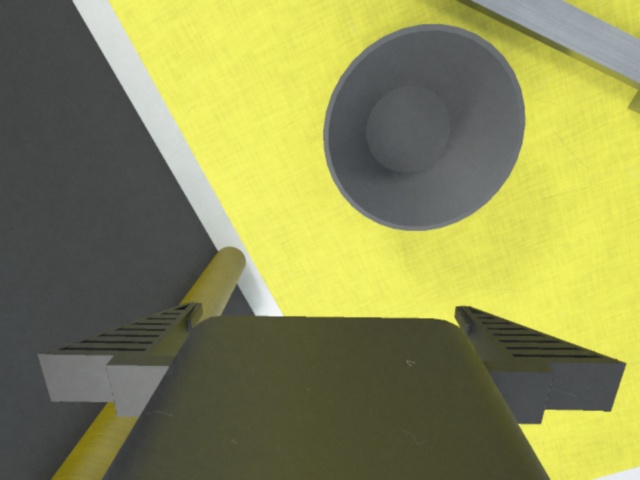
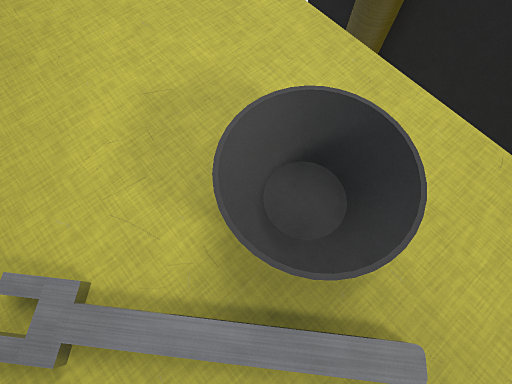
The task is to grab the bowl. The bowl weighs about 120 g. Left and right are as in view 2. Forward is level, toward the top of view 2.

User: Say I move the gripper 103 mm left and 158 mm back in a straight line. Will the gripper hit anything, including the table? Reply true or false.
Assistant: false
